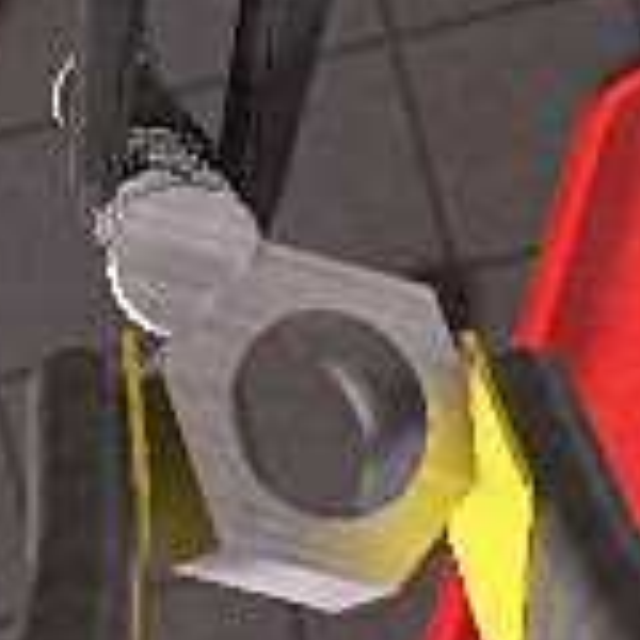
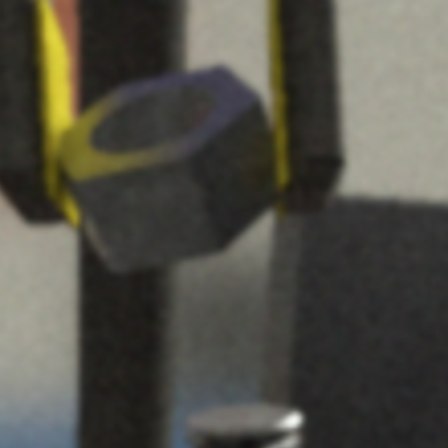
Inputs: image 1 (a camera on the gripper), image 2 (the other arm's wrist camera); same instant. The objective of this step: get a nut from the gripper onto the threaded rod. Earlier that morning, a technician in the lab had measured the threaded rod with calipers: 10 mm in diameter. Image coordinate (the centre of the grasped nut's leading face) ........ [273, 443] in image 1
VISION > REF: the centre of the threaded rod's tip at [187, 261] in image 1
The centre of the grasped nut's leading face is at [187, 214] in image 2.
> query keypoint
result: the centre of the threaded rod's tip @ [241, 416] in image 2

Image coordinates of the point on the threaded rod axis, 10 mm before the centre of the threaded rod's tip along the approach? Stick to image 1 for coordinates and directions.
[199, 286]

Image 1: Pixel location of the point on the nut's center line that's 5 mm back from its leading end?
[305, 426]

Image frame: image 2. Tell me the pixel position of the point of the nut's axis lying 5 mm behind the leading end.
[166, 159]

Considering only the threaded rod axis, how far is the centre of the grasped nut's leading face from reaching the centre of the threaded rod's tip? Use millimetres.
16 mm

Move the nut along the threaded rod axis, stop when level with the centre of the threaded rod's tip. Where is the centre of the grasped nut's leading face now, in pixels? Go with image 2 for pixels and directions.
[200, 401]

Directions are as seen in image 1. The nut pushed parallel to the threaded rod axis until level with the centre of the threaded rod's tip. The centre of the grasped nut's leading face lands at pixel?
[245, 385]

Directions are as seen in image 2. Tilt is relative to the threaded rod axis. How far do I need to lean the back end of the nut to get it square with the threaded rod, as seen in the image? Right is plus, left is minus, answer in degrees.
15°

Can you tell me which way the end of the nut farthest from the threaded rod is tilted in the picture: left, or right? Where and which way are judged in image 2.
Left

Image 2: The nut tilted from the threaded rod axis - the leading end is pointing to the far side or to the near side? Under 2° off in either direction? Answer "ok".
Far side

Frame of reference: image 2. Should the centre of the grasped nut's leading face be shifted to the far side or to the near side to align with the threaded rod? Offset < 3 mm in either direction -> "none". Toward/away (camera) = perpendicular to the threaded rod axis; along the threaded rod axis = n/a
Near side

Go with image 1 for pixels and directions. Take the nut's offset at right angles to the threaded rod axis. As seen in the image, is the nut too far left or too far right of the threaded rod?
Too far right

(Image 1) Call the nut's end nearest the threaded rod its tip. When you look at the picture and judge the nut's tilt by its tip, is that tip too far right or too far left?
The tip is too far left.

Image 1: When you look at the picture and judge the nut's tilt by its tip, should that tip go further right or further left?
The tip should go further right.

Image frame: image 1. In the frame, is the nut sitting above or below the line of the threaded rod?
Below

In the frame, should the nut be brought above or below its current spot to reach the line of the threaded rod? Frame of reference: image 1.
Above
